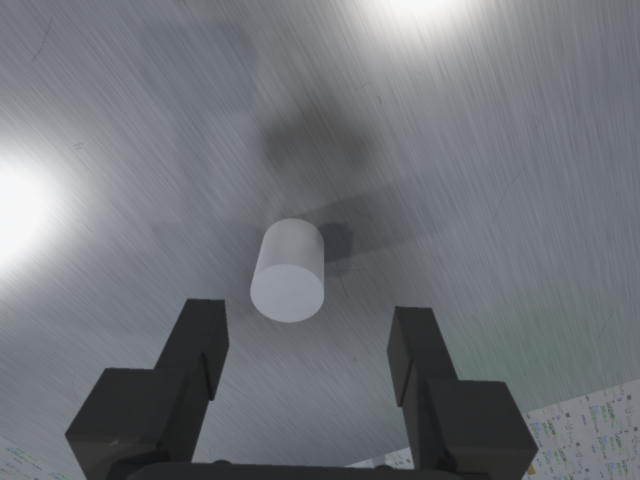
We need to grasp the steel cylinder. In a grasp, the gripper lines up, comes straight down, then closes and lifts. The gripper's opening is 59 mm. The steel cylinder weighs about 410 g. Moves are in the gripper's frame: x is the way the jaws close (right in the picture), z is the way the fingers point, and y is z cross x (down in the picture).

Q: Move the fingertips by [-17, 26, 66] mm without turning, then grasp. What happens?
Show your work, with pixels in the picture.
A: Open fingertips: [225, 273] and [333, 277]
Their height above the table: 31 mm
Way in: clear.
The fingers overlap it by 17 mm from their tips.
Width at the pads: 37 mm
Once gripped, the pads press on it head-on.
Weight: about 410 g
Center of mass: [290, 267], 1 mm horizontally from the middle of where it's gripped
The pads can hold that.
Answer: It's held firmly, and lifts cleanly.
